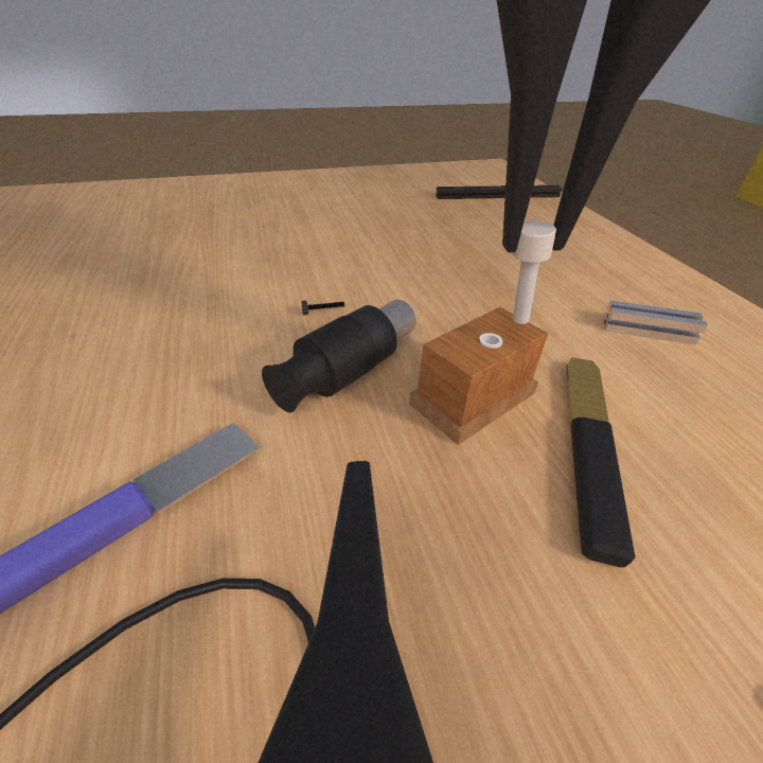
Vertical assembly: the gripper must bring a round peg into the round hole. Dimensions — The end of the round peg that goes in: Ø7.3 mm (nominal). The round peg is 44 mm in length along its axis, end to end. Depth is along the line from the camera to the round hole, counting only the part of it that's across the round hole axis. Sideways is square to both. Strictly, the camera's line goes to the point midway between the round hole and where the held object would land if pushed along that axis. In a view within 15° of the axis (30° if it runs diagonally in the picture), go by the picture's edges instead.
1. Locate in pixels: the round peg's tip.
x=520, y=319
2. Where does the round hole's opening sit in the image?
x=491, y=339
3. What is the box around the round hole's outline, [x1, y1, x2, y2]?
[483, 335, 499, 344]
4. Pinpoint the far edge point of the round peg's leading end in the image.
x=521, y=315
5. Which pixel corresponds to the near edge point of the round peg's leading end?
x=519, y=323
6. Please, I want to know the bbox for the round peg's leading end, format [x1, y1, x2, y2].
[512, 315, 529, 323]
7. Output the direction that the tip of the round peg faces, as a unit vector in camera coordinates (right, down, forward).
[0.08, 0.75, 0.66]
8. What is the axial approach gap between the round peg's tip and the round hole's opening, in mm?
12.5 mm
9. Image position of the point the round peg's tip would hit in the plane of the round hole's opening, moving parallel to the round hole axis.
x=514, y=341
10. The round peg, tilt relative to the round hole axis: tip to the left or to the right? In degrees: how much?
right, 5.5°
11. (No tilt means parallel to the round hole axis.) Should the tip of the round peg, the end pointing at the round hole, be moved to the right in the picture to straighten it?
No
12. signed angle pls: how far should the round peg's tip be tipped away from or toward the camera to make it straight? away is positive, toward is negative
-2.6°
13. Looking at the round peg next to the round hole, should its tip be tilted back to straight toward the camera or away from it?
Its tip should be tilted back toward the camera.
